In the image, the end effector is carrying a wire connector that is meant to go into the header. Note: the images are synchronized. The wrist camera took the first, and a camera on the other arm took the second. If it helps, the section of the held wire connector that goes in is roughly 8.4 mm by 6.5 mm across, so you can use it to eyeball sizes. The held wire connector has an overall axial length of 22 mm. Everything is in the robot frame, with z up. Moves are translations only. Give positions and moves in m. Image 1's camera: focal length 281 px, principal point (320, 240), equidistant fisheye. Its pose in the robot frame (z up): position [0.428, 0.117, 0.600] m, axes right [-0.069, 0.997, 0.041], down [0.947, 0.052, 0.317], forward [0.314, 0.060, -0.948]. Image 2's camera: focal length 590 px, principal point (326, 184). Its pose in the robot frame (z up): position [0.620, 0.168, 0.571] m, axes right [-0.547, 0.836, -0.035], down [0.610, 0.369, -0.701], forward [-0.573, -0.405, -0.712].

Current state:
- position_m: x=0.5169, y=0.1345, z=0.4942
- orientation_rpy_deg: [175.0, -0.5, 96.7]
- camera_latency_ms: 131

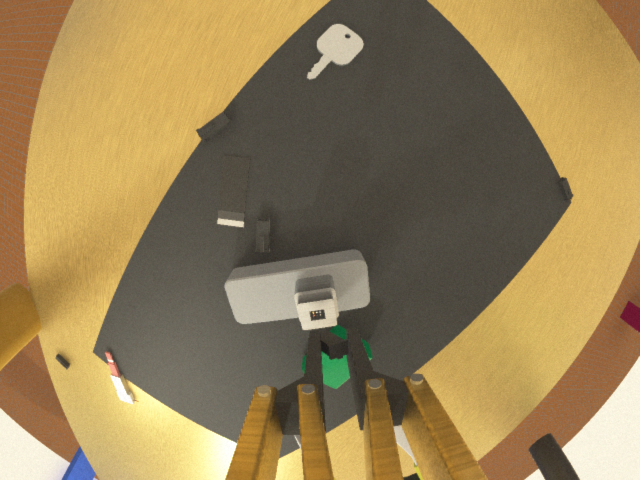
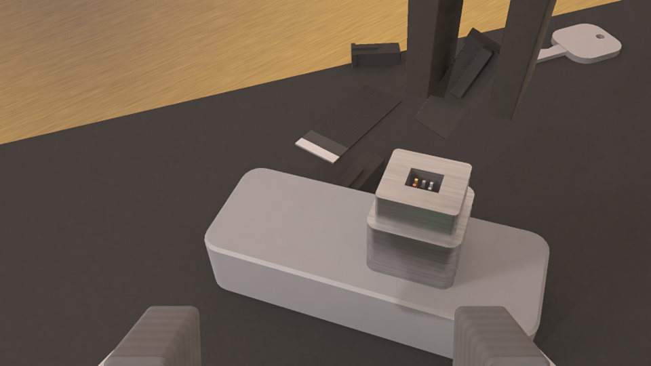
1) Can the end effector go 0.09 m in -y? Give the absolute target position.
x=0.5169, y=0.0445, z=0.4942

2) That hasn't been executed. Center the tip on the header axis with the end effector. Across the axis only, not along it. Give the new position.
x=0.5155, y=0.1336, z=0.4942
